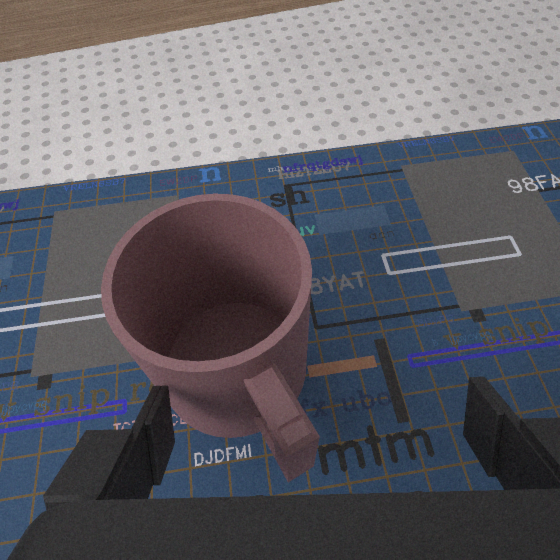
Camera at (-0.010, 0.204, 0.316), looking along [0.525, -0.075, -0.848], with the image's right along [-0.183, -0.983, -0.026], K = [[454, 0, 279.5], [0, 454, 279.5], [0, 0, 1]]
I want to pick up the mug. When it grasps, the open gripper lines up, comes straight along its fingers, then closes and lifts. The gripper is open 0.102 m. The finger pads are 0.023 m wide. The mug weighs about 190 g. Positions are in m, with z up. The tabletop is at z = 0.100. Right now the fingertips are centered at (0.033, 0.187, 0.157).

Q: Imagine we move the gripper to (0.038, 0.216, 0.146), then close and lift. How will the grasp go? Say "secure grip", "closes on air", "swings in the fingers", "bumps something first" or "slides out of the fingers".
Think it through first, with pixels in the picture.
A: Open fingertips: (99, 423) and (373, 416)
Their height above the table: 0.046 m
Way in: clear.
The fingers overlap it by 0.030 m from their tips.
Width at the pads: 0.041 m
Once gripped, the pads press on it head-on.
Weight: about 190 g
Center of mass: (231, 343)
The pads can hold that.
Answer: secure grip

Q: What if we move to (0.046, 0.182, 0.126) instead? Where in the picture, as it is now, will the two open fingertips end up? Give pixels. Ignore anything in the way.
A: (197, 402) and (438, 395)

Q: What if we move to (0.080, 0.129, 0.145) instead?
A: (304, 290) and (539, 283)

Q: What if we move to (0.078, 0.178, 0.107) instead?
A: (206, 349) and (413, 343)

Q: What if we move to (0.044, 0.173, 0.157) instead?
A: (207, 377) and (489, 369)
